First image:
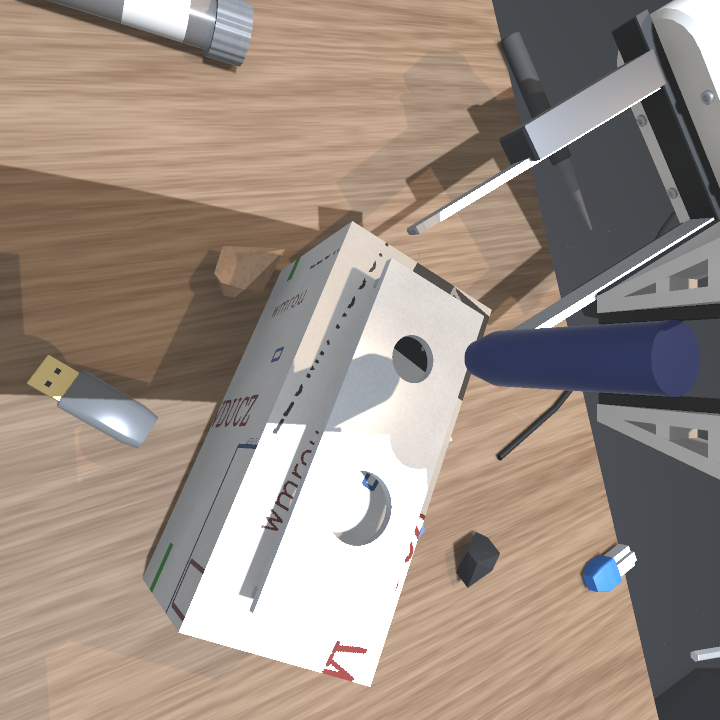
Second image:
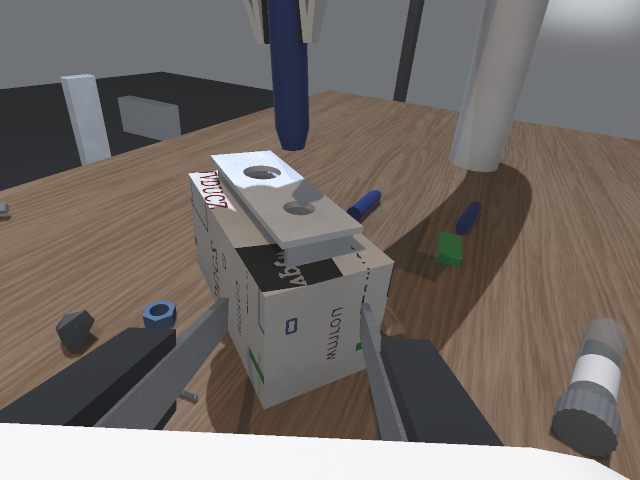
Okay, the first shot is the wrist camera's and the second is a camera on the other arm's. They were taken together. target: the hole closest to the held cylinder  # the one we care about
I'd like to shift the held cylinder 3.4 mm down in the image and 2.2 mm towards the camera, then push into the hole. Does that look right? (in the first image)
No. That move goes the wrong way. Swing the held cylinder's tail end 6 deg up in the image, pivoting on its leading end. Shift the held cylinder 3.4 mm up in the image and 2.2 mm towards the camera. Then guide it straight in.
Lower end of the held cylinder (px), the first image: [478, 358]
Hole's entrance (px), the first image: [413, 359]
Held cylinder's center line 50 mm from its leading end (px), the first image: [639, 358]
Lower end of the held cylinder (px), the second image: [293, 148]
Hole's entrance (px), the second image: [299, 207]
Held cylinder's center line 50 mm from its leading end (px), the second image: [287, 14]
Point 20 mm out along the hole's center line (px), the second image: [301, 167]
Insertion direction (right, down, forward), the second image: [-0.08, 0.86, 0.51]
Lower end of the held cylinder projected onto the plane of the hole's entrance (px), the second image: [290, 207]
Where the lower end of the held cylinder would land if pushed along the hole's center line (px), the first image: [420, 368]
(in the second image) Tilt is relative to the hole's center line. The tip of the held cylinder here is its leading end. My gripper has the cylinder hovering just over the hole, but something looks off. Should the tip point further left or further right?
Further left.
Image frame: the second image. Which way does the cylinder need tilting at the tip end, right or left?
Left
